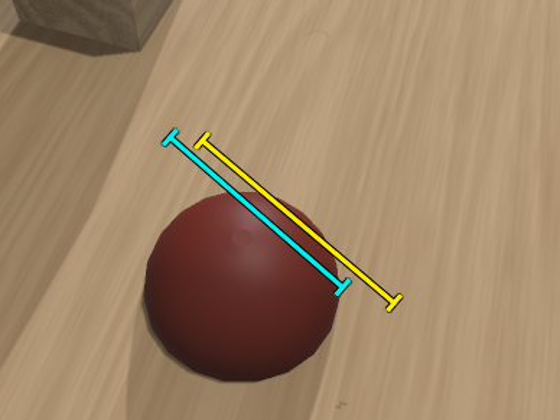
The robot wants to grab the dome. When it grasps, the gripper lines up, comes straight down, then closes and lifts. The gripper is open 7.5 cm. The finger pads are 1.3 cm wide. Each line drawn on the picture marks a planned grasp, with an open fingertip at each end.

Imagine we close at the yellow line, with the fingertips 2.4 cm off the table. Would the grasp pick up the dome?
No.
